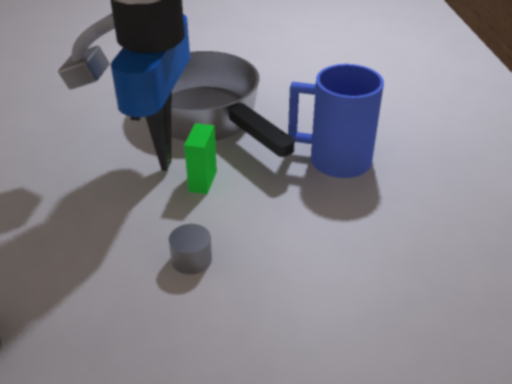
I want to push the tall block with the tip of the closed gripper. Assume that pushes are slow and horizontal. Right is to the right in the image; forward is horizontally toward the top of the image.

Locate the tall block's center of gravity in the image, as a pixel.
[201, 159]
